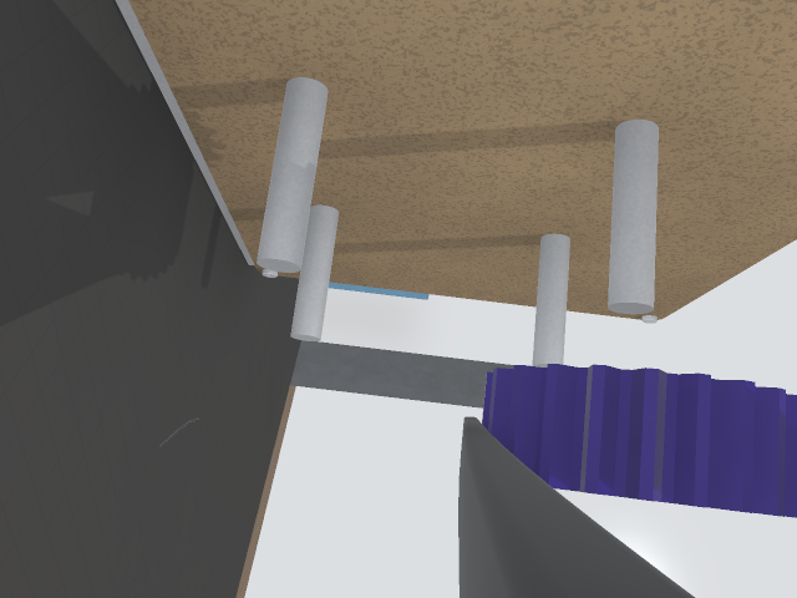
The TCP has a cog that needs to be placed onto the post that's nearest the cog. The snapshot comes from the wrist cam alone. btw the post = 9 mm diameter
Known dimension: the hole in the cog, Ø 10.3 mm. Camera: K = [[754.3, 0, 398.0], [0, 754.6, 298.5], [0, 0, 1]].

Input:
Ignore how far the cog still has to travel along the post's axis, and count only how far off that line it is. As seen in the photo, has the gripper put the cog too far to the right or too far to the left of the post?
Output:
It has put it too far to the right.

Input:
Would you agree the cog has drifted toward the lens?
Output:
Yes

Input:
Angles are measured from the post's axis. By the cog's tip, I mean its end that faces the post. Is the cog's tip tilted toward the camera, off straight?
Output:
Yes.

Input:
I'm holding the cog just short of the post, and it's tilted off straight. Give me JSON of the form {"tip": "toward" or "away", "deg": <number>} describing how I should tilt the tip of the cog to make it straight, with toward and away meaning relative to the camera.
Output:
{"tip": "away", "deg": 2.7}
